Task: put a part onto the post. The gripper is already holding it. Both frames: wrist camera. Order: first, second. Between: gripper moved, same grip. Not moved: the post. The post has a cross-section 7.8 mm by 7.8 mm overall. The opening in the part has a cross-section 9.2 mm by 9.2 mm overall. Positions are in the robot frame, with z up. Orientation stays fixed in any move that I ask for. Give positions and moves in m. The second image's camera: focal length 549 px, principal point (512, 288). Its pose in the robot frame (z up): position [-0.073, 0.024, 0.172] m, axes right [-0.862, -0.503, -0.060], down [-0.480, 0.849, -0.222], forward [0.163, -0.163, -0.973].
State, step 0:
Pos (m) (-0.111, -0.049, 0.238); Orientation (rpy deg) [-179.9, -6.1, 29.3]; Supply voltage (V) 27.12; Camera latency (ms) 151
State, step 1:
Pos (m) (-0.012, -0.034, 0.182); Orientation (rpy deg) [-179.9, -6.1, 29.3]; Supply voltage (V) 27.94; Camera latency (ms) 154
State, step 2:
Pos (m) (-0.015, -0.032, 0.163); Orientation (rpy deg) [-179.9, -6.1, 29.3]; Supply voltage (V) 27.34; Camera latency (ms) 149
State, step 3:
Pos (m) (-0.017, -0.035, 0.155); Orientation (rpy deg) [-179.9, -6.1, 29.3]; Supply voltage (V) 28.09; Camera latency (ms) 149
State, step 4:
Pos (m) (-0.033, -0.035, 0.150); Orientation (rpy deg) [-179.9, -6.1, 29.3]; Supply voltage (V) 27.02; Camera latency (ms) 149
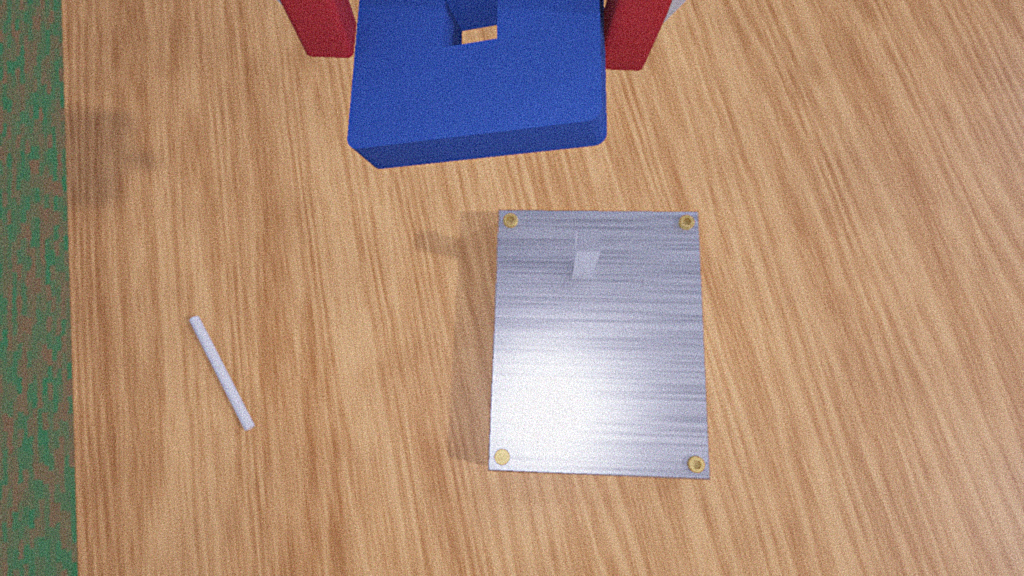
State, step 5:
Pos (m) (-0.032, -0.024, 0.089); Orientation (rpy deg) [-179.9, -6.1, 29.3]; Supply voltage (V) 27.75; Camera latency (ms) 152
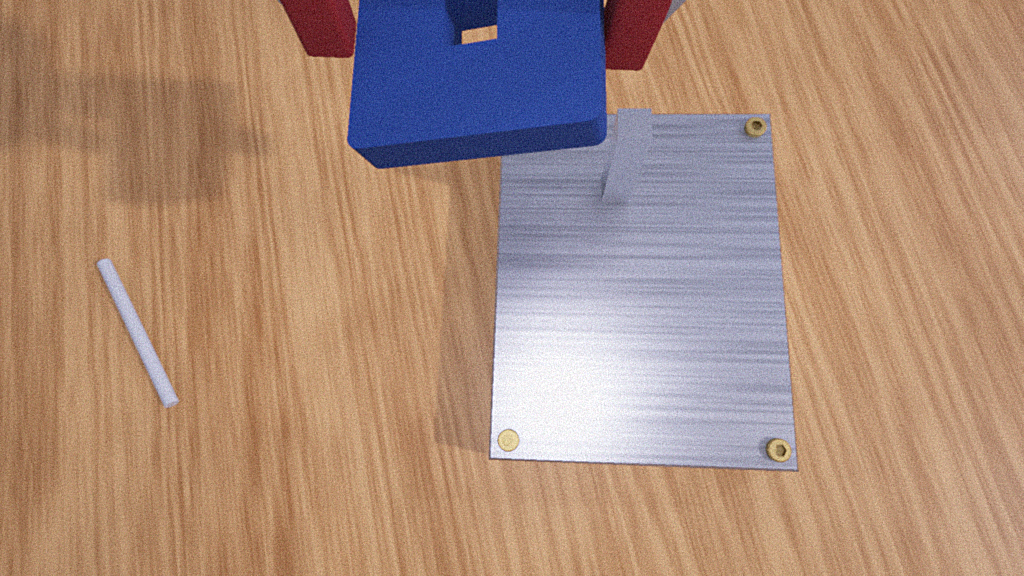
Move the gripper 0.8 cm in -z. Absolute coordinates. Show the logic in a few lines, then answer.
Now at (-0.032, -0.024, 0.089)
Move by (0.000, 0.000, -0.008)
x: -0.032 + 0.000 = -0.032
y: -0.024 + 0.000 = -0.024
z: 0.089 - 0.008 = 0.081
Answer: (-0.032, -0.024, 0.081)
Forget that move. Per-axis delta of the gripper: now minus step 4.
(0.001, 0.011, -0.061)
